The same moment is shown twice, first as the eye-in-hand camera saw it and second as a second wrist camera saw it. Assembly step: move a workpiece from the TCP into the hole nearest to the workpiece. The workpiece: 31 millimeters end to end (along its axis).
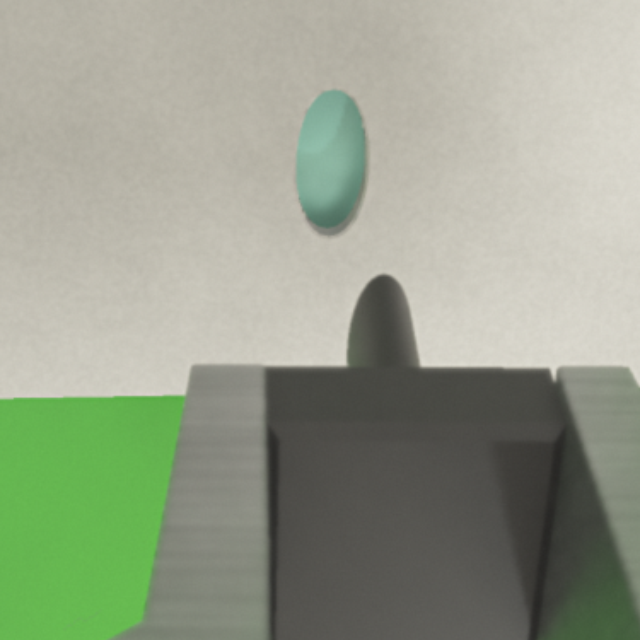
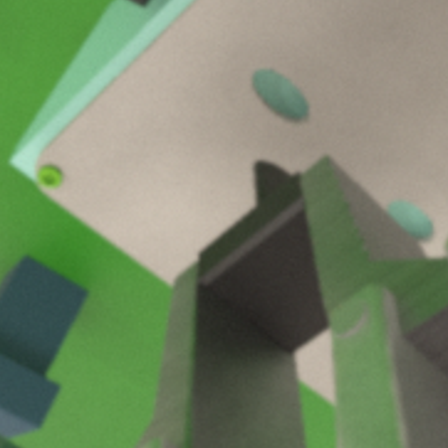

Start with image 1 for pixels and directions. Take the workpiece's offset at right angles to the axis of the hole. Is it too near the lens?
No

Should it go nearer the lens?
Yes

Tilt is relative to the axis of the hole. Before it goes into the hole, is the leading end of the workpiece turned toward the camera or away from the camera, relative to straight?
toward

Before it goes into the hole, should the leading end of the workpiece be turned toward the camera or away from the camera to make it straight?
away

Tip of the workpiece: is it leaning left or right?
Right.

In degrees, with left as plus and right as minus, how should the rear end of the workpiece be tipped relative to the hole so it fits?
-3°
